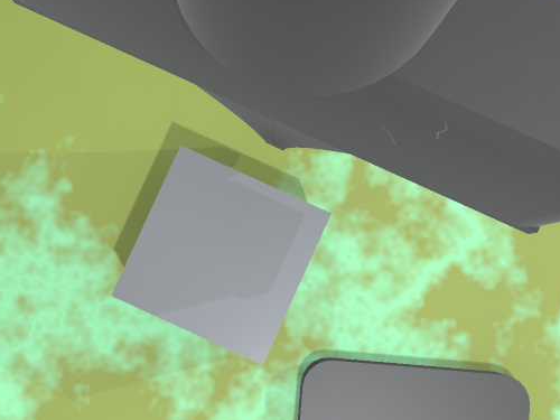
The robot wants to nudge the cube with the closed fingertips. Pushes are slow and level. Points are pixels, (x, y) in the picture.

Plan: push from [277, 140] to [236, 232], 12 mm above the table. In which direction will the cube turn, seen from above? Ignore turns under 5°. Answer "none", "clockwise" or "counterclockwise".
none
